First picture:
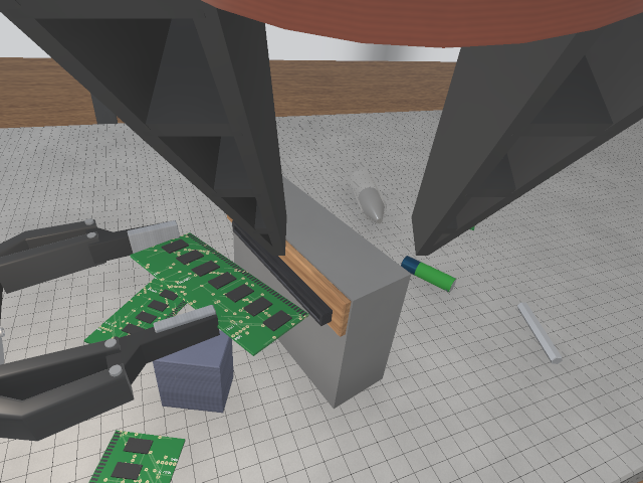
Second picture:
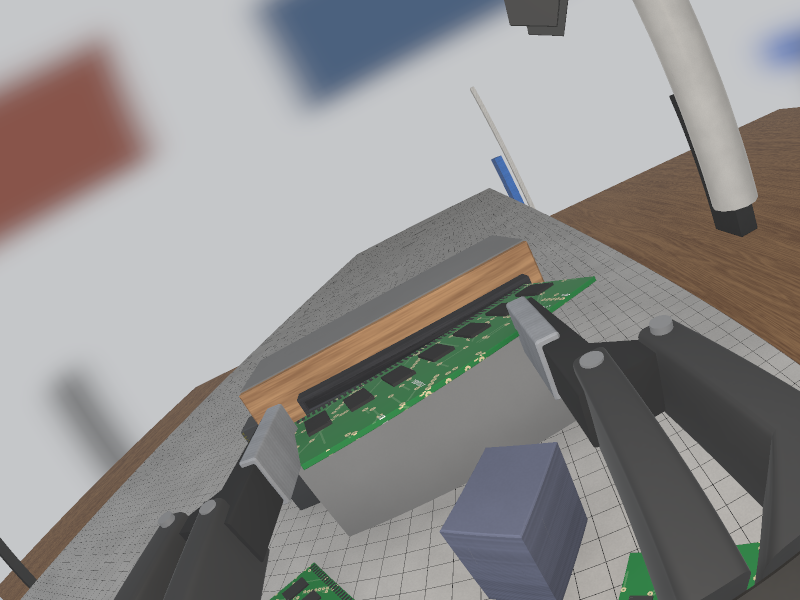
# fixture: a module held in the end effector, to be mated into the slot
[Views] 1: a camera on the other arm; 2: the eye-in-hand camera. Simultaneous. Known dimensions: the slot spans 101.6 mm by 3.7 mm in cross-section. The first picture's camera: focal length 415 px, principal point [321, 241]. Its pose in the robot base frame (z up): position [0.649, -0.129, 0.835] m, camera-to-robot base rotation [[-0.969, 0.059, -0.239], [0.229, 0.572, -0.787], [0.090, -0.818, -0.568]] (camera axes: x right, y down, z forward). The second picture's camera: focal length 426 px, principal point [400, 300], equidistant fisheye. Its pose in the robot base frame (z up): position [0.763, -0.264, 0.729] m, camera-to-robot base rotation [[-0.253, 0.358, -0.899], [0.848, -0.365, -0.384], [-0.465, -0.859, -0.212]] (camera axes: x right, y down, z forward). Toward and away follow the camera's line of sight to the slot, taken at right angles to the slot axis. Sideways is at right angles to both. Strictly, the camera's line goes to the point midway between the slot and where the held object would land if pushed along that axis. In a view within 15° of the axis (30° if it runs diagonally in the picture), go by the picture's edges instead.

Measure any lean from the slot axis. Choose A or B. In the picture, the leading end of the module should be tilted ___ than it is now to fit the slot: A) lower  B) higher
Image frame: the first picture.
A
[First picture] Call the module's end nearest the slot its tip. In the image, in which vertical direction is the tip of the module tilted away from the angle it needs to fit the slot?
Up
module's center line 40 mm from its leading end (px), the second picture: [469, 364]
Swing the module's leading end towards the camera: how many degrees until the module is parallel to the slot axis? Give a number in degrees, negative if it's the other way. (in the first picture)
15
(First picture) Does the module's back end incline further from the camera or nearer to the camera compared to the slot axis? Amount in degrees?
nearer, 15°
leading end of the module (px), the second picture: [418, 351]
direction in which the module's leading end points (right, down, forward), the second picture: [-0.29, 0.03, 0.96]
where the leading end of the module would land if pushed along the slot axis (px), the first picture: [271, 261]
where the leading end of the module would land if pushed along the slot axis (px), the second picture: [412, 337]
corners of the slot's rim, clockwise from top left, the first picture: [234, 225], [318, 315], [318, 319], [234, 230]
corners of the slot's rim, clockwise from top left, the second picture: [306, 402], [524, 284], [527, 292], [310, 409]
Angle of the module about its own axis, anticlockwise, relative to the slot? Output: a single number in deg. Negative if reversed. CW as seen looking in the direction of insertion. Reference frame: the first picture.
-2
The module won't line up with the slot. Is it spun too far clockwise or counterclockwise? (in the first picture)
It's spun 2° too far clockwise.
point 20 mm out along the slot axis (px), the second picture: [425, 365]
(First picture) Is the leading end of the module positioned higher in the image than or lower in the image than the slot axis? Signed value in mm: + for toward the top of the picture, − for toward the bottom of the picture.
3.5
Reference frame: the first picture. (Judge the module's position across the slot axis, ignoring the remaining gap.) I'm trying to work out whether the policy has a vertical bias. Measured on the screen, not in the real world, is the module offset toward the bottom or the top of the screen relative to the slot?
Top
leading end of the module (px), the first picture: [244, 270]
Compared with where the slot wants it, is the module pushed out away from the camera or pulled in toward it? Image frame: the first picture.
Pulled in
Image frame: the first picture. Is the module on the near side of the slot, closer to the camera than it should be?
Yes
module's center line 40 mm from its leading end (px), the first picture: [187, 299]
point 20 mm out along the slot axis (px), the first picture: [241, 277]
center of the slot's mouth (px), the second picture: [417, 348]
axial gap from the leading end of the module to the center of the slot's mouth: 18.5 mm
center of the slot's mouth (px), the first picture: [271, 267]
